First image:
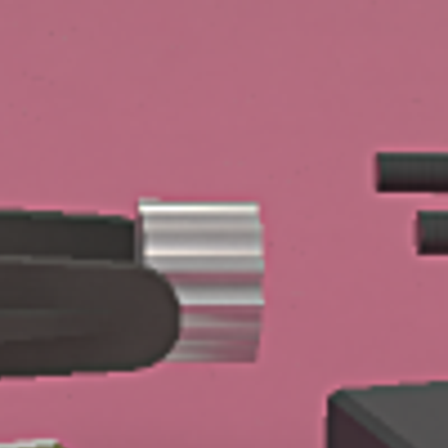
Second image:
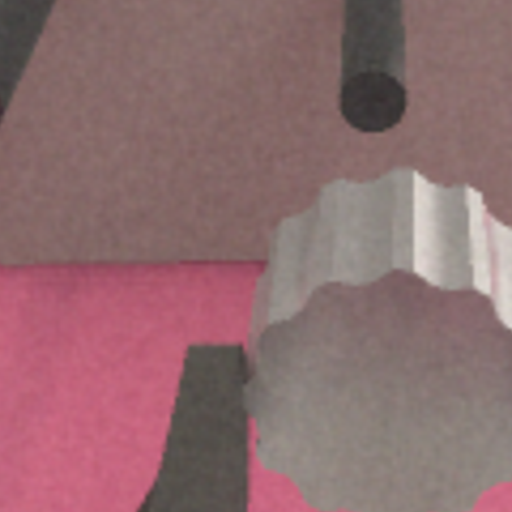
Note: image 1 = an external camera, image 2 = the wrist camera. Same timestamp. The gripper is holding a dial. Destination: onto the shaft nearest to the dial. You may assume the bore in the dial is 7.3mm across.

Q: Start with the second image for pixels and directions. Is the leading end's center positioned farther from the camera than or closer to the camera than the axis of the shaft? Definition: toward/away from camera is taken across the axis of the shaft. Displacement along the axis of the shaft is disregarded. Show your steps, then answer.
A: The second image: leading end at [395, 293], shaft at [372, 102]
The first image: leading end at [254, 281], shaft at [418, 233]
Let g be the gap along the axis, d the offset away from the second image's camera, and s the offset to the right in the second image
s ≈ 2.2 mm
In the second image it looks 17.6 mm out along the axis: 0.41 g + 0.91 d - 0.01 s = 17.6
In the first image it looks 25.9 mm out along the axis: 0.98 g + 0.05 d - 0.17 s = 25.9
Solving: g = 26.4 mm, d = 7.5 mm
So: Farther
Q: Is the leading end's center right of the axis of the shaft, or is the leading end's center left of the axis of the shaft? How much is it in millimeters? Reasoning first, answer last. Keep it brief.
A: Leading end at [395, 293], shaft at [372, 102]
Gap along the axis ≈ 26.4 mm
Pushed straight on, it lands at [393, 166]
Its miss has a component of 20.7 px right
Scale that way ≈ 9.58 px/mm
Offset = 20.7 / 9.58 = 2.2 mm
So: Right, 2.2 mm
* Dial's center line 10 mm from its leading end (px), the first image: [190, 281]
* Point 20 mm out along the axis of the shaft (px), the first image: [294, 232]
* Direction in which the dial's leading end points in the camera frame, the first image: [0.98, -0.01, 0.18]
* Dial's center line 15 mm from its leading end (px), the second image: [395, 383]
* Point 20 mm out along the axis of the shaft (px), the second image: [372, 190]
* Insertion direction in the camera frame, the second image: [0.00, -0.49, 0.87]
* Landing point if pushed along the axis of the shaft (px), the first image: [418, 281]
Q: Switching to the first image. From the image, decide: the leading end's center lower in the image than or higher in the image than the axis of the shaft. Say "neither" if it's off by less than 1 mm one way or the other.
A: Lower
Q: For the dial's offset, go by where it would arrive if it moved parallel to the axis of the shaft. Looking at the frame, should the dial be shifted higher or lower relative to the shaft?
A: Higher
